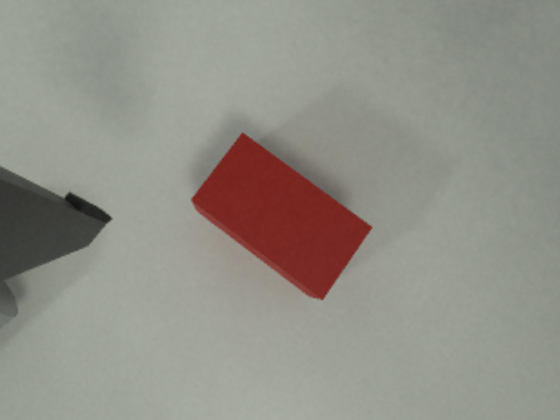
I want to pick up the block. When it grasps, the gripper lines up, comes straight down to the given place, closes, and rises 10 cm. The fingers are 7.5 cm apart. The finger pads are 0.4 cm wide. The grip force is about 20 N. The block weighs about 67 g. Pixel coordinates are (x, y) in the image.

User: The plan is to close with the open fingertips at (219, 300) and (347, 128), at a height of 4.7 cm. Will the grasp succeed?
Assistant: No.
